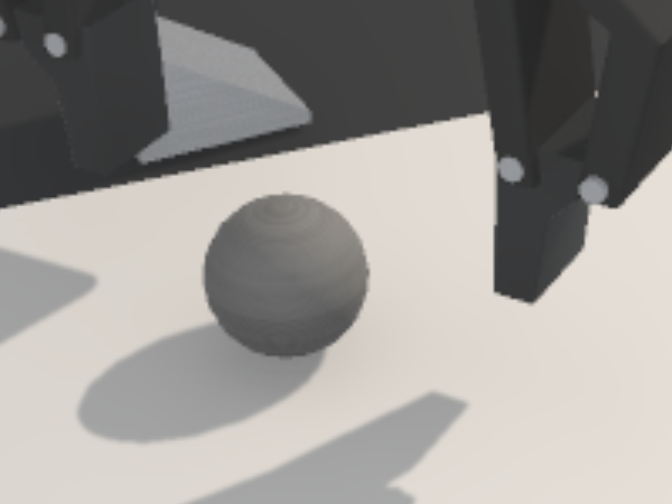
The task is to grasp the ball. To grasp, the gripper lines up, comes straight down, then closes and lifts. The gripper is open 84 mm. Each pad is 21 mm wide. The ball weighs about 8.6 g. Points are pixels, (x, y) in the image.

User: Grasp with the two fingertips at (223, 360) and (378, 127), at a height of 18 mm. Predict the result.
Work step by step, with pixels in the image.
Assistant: Way in: clear.
The fingers overlap it by 13 mm from their tips.
Width at the pads: 29 mm
Once gripped, the pads press on it about 10° from head-on.
Weight: about 8.6 g
Center of mass: (286, 275), 1 mm horizontally from the middle of where it's gripped
The pads can hold that.
Answer: It's held firmly, and lifts cleanly.
